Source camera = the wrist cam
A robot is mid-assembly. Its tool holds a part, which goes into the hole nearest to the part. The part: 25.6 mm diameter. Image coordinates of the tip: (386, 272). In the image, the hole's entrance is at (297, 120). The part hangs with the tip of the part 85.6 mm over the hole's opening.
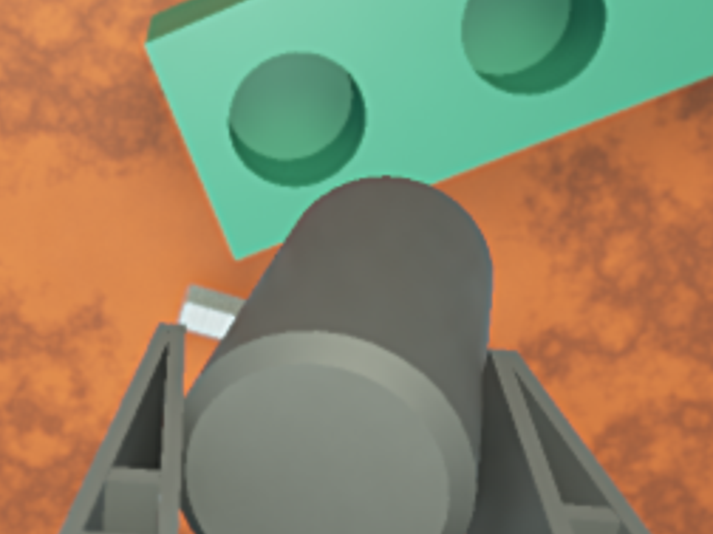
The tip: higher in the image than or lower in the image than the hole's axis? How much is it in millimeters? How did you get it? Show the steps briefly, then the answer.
Tip at (386, 272), hole at (297, 120)
Gap along the axis ≈ 85.6 mm
Pushed straight in, it lands at (320, 128)
Its miss has a component of 7.5 px down in the image
Scale that way ≈ 5.25 px/mm
Offset = 7.5 / 5.25 = 1.4 mm
Answer: 1.4 mm lower

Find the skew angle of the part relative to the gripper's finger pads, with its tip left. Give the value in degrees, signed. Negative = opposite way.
-14

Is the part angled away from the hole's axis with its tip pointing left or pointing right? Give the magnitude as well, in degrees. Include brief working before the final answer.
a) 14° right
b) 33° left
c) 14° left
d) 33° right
Tip at (386, 272)
50 mm back along its center line: (328, 443)
If it were straight, that would be at (470, 456)
The difference has a component of 140.2 px left
At about 11.59 px/mm, that's 140.2 / 11.59 = 12.1 mm
Its tail end leans asin(12.1 / 50) = 14° that way, so its tip points right
Answer: a

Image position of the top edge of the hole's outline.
(300, 51)

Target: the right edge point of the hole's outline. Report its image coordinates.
(366, 121)

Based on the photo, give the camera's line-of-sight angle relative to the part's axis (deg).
18

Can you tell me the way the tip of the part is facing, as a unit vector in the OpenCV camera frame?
[0.29, -0.32, 0.90]
